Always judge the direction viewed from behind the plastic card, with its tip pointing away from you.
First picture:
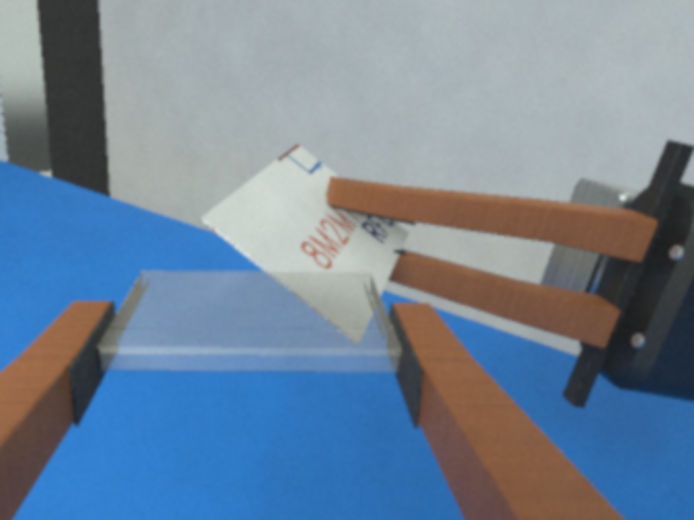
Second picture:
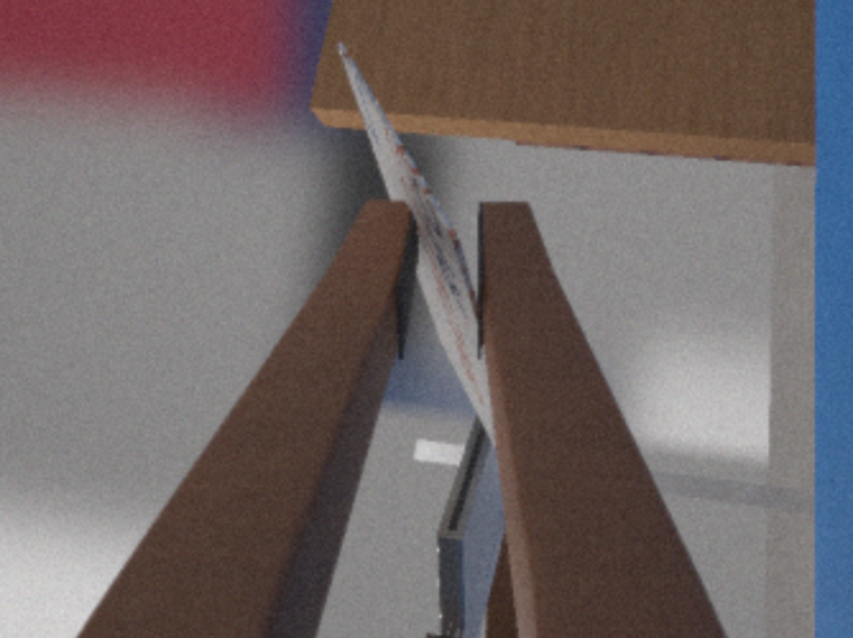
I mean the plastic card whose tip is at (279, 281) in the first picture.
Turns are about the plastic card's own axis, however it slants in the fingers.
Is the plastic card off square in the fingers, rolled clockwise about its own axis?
no

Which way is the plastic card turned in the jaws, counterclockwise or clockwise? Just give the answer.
counterclockwise
